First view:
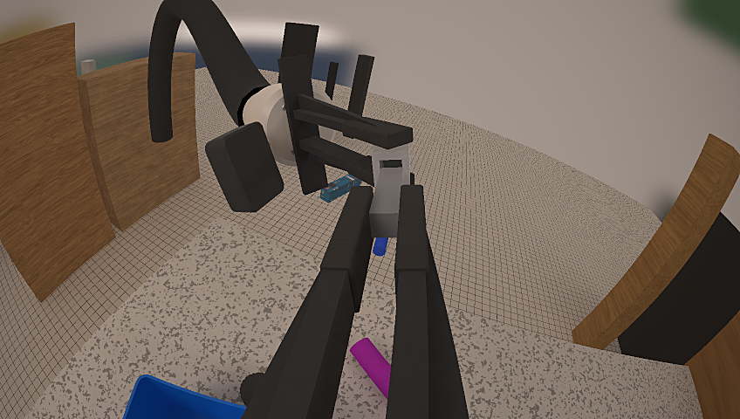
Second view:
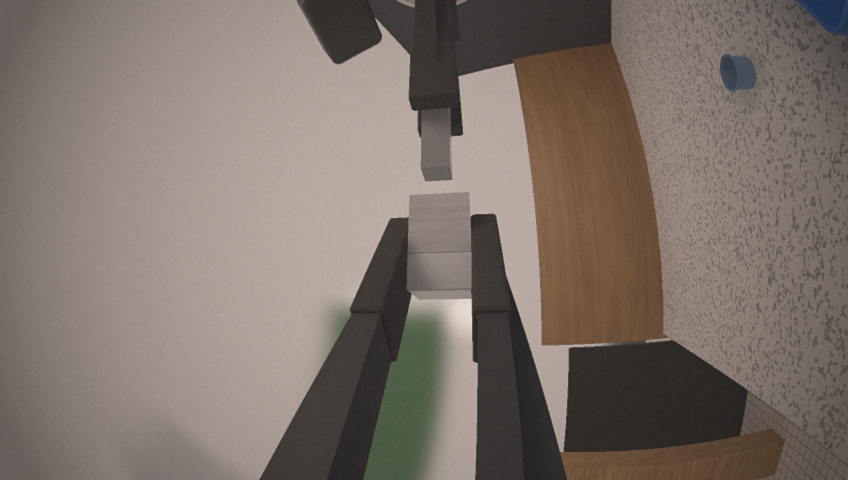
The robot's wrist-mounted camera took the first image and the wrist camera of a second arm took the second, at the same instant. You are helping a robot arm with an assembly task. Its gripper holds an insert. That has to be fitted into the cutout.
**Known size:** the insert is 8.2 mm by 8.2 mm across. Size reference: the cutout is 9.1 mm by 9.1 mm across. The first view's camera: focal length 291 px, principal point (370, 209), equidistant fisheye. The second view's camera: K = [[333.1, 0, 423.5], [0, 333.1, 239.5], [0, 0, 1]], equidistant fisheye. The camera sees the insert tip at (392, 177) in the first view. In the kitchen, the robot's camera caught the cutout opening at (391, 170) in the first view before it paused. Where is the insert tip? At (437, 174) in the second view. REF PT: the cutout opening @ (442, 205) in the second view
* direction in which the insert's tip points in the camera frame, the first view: [0.13, -0.51, 0.85]
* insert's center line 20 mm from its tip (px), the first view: (388, 204)
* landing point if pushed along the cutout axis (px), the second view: (437, 207)
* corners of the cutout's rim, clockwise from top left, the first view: (379, 160), (401, 159), (402, 180), (380, 180)
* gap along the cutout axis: 10.5 mm
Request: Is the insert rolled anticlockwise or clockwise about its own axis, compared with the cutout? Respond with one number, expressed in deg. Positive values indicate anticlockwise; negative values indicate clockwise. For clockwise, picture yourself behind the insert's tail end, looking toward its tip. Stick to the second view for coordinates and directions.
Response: 0
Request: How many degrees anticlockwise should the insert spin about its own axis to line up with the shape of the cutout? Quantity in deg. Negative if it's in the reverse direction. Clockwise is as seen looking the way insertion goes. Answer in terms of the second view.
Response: 0
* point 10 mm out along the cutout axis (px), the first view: (389, 180)
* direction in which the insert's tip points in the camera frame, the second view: [-0.01, 0.95, -0.30]
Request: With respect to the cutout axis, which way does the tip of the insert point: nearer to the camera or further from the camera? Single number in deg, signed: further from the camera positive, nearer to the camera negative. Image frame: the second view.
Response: +1
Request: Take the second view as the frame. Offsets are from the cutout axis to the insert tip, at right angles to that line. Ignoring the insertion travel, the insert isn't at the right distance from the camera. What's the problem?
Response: It's too far from the camera.
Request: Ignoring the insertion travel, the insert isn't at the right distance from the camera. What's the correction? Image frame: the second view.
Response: Bring it closer to the camera.
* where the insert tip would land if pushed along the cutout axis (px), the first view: (394, 166)
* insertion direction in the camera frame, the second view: [-0.01, 0.95, -0.31]
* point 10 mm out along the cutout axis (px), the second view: (441, 173)
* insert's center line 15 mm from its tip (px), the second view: (436, 131)
